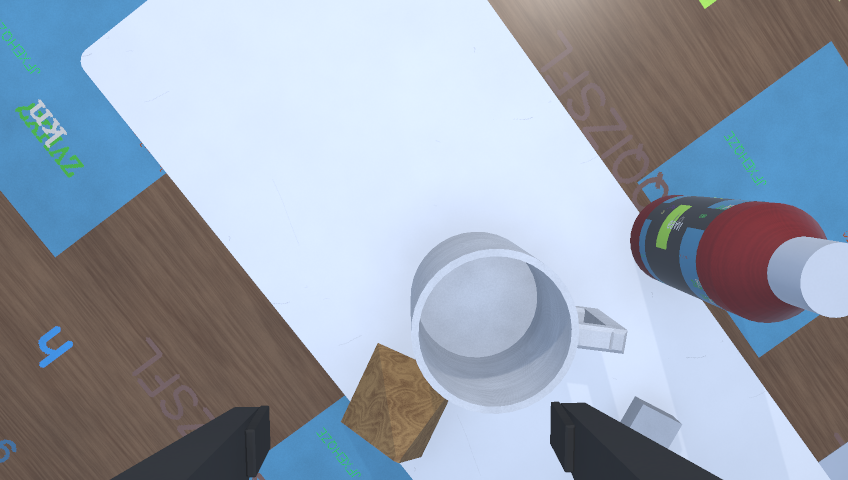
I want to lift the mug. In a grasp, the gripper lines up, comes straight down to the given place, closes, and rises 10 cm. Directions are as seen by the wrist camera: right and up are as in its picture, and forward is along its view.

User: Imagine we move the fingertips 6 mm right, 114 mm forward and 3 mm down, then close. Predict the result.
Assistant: The fingers miss it, and close on air.

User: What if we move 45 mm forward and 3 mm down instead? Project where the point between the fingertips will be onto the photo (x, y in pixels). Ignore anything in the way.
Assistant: (413, 392)

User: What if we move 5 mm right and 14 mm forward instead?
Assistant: (429, 410)

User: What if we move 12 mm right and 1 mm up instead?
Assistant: (455, 421)

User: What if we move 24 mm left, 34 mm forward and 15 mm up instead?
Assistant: (339, 346)
